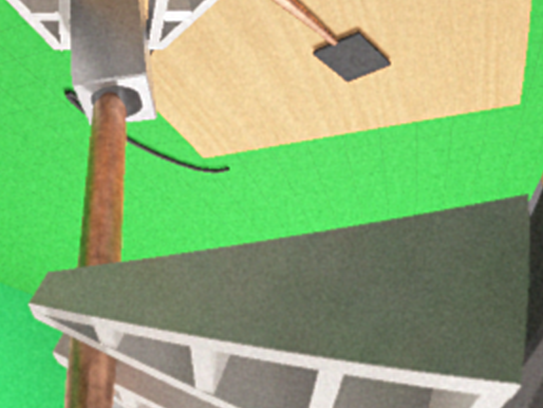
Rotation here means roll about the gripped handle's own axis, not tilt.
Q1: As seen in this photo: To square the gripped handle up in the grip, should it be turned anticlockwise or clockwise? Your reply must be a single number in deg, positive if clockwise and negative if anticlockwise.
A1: -10

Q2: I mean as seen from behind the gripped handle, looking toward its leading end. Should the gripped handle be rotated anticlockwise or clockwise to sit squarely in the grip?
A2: Anticlockwise
